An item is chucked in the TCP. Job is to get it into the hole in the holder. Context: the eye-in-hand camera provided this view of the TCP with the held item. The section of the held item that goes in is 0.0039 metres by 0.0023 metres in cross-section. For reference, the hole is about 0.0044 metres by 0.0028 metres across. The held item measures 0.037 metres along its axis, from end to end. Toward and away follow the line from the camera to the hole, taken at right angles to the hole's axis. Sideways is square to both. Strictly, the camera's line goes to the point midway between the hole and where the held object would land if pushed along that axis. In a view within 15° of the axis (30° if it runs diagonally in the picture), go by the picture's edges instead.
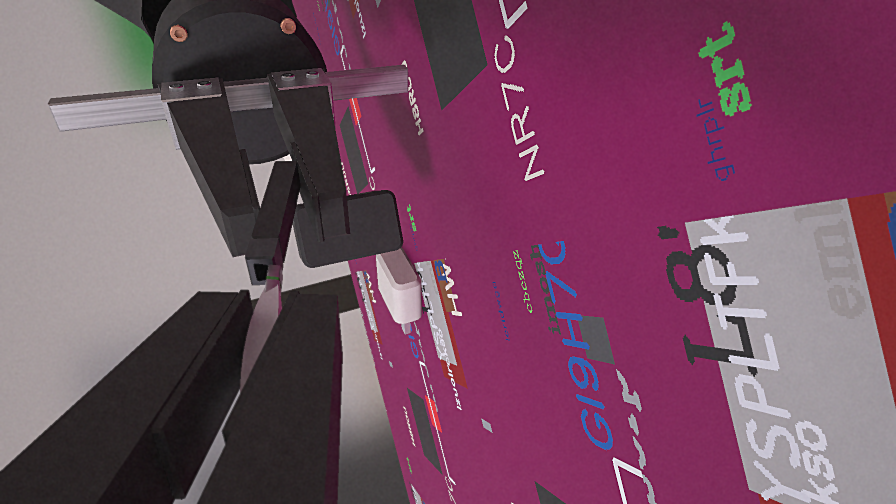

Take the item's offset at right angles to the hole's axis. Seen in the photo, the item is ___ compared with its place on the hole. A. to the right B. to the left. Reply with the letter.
A
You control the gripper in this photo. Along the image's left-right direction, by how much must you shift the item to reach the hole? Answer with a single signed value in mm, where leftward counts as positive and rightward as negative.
+2.5 mm
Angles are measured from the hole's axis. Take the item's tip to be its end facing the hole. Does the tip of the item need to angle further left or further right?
Further right
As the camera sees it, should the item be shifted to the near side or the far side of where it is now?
the far side
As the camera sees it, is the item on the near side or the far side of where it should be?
the near side
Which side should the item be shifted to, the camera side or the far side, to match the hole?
The far side, 1.0 mm.
